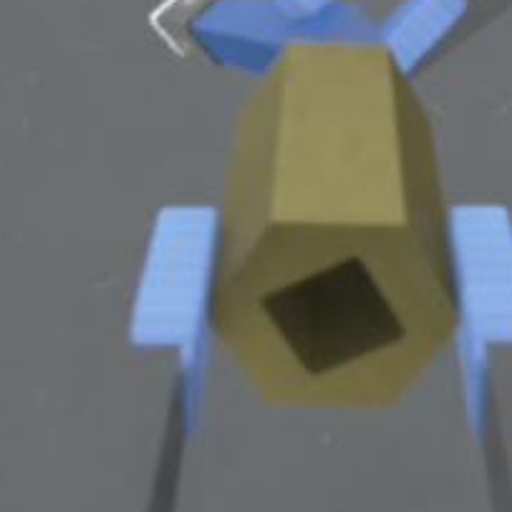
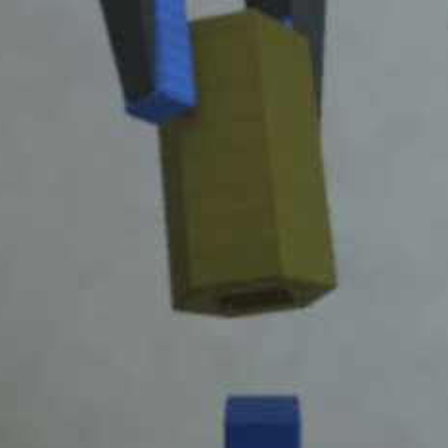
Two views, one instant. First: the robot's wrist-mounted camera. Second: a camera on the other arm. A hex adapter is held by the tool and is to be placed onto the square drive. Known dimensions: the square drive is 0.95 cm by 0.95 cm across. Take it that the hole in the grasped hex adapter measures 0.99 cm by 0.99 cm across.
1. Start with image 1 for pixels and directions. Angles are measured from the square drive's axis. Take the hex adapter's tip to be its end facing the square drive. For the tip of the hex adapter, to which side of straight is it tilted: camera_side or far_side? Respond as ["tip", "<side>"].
["tip", "far_side"]
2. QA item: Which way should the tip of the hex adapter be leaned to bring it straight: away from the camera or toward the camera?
The tip should be leaned 10.9° toward the camera.
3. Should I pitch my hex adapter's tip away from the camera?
No.
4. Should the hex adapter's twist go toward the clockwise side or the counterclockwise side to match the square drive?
counterclockwise
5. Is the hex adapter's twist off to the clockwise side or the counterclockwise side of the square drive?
clockwise
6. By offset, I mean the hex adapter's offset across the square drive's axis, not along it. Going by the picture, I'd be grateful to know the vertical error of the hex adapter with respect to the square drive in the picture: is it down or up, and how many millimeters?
Down, 8 mm
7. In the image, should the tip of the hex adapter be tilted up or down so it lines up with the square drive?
down
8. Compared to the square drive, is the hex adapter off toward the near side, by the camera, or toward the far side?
Toward the near side, 4 mm.
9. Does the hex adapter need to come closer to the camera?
No.
